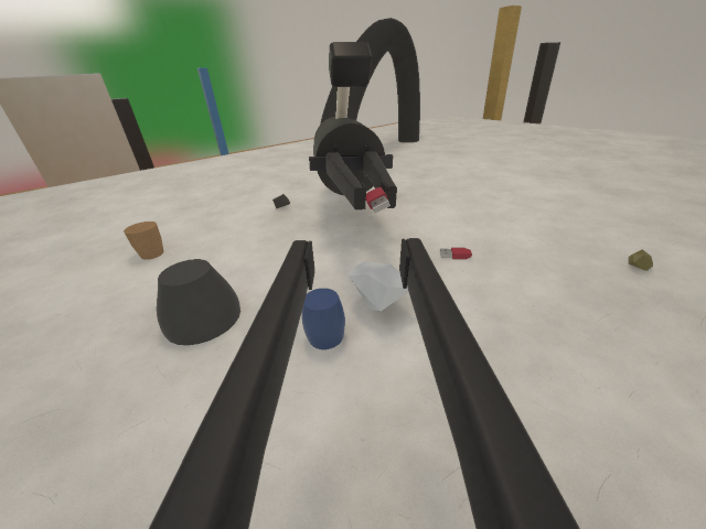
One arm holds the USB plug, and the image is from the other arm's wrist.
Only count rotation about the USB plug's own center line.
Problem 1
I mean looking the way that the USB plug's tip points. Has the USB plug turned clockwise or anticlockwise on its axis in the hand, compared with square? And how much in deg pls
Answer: 25.9° clockwise
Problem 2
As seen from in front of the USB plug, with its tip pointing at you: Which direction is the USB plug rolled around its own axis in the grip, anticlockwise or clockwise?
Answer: anticlockwise
